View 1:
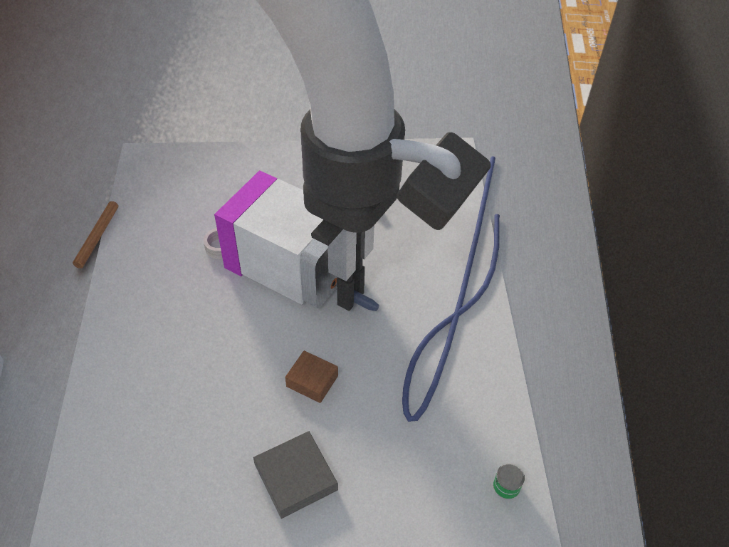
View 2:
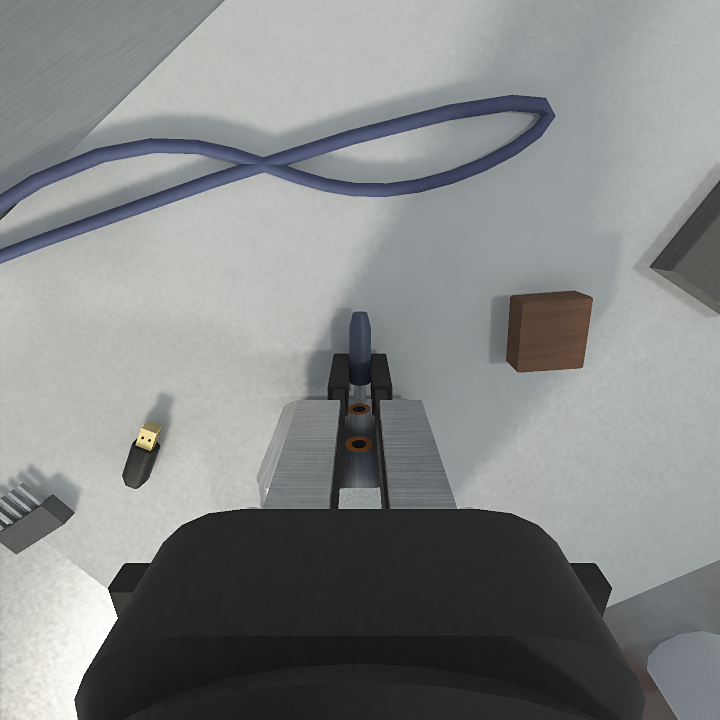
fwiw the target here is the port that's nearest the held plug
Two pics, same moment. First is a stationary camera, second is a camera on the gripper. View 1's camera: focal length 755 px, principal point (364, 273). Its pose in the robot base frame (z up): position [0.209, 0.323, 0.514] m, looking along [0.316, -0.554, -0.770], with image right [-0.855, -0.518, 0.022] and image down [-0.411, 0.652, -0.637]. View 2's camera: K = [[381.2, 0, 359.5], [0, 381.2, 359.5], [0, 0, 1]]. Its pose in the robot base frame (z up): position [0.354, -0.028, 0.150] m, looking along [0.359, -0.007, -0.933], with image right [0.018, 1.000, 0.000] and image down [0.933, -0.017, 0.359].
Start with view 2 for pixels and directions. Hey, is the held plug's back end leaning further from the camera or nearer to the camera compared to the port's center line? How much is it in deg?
0°
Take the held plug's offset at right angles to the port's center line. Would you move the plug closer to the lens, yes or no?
Yes
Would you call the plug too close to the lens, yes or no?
No
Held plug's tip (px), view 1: (335, 286)
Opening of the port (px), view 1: (333, 283)
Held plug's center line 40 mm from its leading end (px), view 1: (373, 306)
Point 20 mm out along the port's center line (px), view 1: (353, 292)
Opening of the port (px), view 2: (359, 409)
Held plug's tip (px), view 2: (359, 402)
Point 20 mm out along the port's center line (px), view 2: (358, 370)
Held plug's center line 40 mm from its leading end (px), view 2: (359, 321)
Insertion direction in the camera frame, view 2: [0.02, 0.93, 0.36]
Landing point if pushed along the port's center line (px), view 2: (360, 406)
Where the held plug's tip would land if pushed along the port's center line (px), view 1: (333, 285)
